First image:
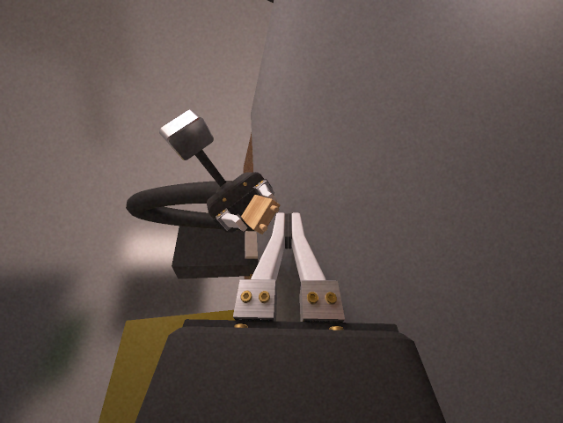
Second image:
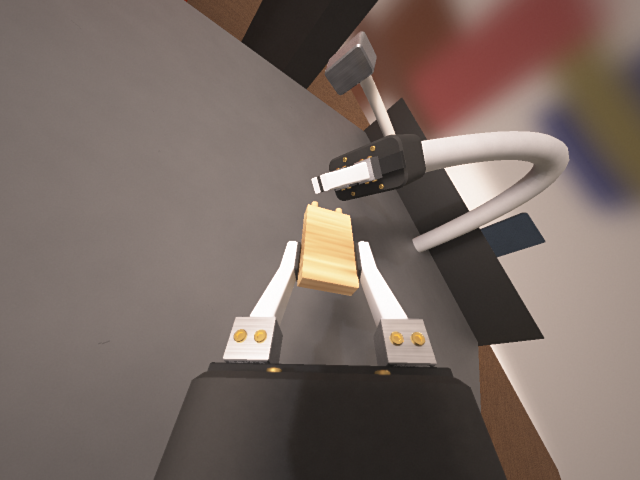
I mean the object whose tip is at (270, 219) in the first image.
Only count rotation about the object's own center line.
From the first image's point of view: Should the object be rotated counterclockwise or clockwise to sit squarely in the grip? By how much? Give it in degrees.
clockwise, 20°
